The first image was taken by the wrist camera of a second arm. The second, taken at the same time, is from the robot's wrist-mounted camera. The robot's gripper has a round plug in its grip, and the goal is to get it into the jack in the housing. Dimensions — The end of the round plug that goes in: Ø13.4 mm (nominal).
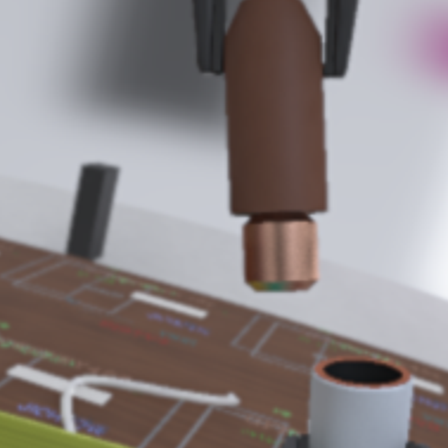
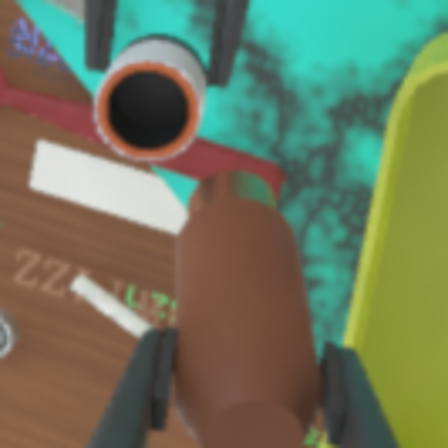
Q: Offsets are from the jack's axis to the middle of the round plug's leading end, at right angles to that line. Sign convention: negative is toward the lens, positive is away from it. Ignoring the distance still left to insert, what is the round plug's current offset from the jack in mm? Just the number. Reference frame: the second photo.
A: 9
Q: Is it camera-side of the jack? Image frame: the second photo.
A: No.
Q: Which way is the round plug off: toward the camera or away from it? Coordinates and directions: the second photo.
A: Away from the camera, 9 mm.
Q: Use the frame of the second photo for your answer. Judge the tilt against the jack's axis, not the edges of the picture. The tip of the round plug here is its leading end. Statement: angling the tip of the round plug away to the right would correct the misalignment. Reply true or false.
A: true
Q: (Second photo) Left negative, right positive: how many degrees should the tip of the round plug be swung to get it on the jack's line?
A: 6°
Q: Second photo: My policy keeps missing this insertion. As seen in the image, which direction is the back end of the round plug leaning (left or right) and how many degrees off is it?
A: Right, 6 degrees
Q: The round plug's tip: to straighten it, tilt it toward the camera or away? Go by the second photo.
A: Away, by 9°.
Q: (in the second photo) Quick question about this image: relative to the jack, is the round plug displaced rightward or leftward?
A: It's displaced rightward.
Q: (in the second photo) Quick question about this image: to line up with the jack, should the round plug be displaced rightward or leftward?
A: It should be displaced leftward.
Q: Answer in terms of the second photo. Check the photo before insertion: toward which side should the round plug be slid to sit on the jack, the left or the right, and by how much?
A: The left, 15 mm
